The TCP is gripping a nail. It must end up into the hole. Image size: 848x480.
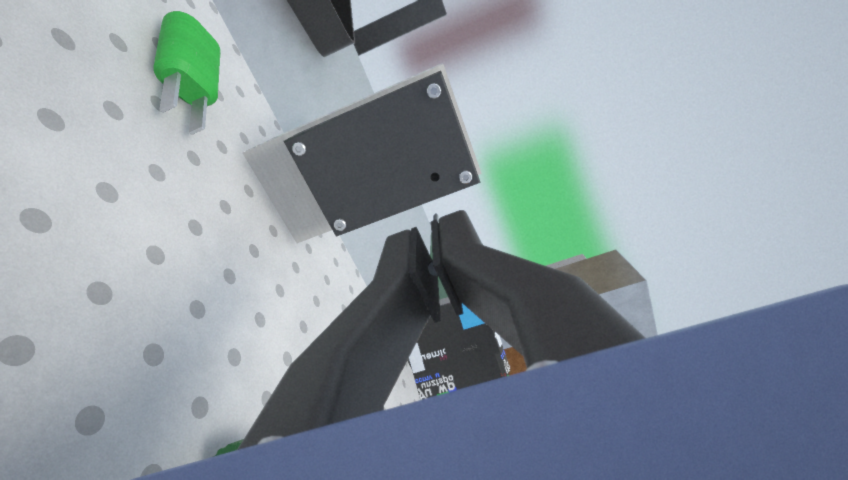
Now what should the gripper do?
It's lined up and straight, so slide it straight in.
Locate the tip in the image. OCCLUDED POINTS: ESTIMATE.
[435, 213]
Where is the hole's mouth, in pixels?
[435, 177]
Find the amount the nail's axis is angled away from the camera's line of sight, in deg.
21 degrees
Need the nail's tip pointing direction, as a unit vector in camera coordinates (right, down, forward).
[0.03, -0.43, 0.90]
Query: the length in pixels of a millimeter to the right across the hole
2.2
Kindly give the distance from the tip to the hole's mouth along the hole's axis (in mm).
43.8 mm
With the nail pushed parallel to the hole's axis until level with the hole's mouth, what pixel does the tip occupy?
[435, 177]
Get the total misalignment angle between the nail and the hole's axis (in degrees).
0 degrees
